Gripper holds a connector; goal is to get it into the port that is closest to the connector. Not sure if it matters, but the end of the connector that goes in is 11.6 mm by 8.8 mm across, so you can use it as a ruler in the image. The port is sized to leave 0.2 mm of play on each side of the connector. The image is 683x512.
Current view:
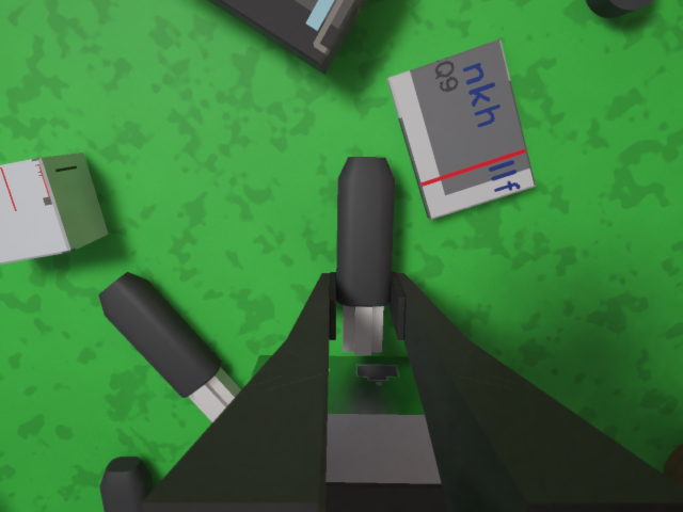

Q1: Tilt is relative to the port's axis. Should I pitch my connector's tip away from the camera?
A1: Yes.
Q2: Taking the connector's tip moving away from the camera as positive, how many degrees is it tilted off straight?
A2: -2.1°
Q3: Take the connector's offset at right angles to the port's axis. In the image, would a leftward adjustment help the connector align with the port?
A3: No
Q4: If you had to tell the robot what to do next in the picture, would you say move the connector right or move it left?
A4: I'd say move it right.
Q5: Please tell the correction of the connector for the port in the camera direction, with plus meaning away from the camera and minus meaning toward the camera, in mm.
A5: +1 mm
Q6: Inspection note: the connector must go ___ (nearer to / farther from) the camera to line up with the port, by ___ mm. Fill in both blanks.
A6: Farther from, 1 mm
